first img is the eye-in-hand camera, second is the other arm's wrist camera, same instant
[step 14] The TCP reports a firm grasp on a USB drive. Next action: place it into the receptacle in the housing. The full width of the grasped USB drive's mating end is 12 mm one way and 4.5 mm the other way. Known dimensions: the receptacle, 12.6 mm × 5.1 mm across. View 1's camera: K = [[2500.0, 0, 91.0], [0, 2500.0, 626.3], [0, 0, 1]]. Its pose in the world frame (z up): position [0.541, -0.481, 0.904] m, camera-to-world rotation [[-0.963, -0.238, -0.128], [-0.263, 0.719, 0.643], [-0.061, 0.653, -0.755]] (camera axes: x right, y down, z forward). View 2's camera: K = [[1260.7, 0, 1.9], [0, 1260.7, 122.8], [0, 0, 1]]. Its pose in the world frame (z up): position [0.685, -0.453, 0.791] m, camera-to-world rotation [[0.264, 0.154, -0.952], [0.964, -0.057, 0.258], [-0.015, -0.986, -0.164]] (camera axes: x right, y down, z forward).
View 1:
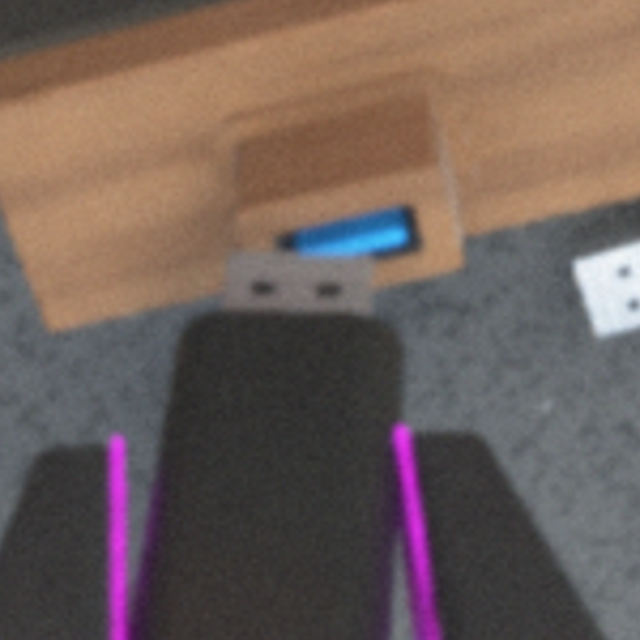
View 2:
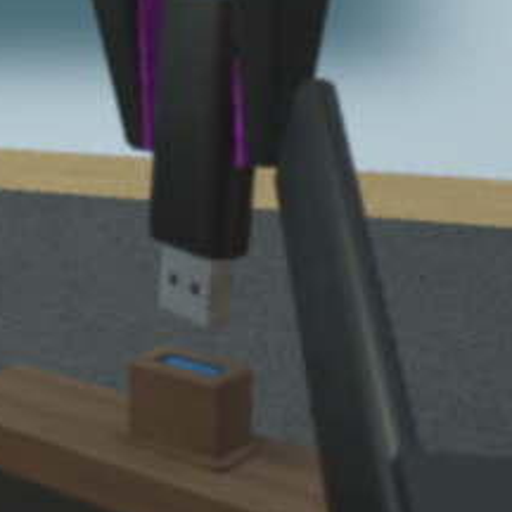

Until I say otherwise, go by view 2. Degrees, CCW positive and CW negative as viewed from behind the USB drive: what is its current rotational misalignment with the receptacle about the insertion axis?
-15°
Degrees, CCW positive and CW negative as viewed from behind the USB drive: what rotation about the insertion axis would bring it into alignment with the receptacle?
15°
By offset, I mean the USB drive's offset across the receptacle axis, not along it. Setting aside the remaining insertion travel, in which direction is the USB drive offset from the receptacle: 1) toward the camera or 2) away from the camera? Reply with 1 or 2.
1
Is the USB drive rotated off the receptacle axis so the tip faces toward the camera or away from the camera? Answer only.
Away
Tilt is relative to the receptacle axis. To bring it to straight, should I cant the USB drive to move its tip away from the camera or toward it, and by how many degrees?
Tip toward the camera, 2°
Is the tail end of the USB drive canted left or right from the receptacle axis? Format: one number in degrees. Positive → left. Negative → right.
-3
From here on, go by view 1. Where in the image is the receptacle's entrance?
(348, 243)
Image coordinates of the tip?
(300, 273)
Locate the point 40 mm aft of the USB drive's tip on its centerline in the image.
(265, 585)
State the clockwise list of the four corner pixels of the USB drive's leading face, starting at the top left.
(228, 249), (372, 252), (371, 298), (229, 294)
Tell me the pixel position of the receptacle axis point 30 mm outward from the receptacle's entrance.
(355, 449)
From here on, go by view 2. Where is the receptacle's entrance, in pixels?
(189, 363)
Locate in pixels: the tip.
(192, 315)
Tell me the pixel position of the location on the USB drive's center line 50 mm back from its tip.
(213, 7)
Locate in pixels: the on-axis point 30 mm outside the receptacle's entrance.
(191, 187)
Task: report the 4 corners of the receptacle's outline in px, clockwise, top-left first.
(150, 358), (167, 350), (230, 367), (213, 376)
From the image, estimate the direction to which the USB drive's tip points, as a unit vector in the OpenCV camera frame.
[-0.03, 0.98, 0.21]
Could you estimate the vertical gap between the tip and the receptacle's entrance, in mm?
10.1 mm
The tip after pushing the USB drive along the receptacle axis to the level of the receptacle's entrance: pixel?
(191, 374)
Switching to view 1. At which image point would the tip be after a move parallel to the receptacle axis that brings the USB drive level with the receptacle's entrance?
(300, 210)
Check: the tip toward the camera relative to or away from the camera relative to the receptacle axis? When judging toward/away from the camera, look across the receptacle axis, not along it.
Toward
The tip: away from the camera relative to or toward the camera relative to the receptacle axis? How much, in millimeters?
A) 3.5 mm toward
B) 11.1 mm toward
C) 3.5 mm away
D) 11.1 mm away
A
